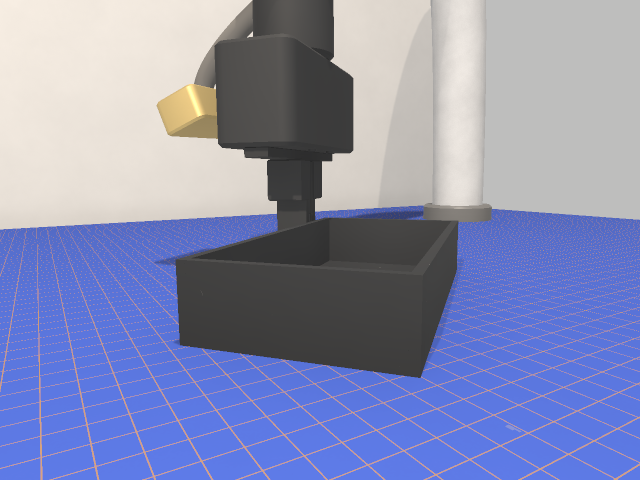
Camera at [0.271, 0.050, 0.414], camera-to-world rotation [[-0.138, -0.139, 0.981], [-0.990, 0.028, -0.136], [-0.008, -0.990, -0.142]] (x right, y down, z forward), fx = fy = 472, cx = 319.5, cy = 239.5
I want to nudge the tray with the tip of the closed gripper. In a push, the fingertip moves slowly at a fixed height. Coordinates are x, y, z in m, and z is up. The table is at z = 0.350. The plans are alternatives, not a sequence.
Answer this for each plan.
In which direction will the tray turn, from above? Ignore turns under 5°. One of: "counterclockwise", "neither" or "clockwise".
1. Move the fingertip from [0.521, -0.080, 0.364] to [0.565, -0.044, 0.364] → counterclockwise
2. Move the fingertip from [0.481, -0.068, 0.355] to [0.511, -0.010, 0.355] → counterclockwise
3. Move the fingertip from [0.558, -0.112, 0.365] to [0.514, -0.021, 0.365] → counterclockwise
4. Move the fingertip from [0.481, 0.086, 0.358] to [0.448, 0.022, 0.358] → counterclockwise
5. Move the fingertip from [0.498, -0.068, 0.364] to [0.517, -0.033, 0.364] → counterclockwise
